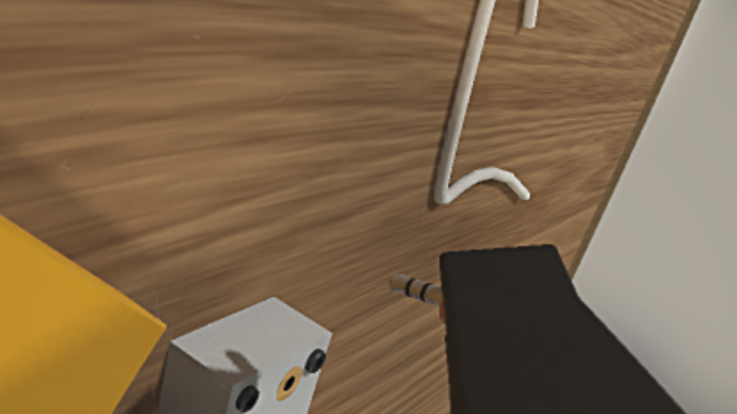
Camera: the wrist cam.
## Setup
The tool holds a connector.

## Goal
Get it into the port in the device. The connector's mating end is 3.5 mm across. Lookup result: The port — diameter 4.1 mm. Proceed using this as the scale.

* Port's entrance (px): x=289, y=383
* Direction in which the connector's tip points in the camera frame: [-0.81, -0.30, 0.50]
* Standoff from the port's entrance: 20.1 mm
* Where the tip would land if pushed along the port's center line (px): x=310, y=234
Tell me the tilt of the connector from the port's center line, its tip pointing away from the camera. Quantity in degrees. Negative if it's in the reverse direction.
17
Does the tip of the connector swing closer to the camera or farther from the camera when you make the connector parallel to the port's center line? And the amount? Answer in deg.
17° closer
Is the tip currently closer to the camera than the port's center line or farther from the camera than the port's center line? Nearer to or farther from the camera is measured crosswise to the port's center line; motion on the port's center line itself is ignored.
Closer
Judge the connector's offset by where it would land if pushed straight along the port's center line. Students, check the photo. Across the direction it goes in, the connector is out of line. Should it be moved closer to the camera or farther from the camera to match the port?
Farther
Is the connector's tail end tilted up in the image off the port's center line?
Yes
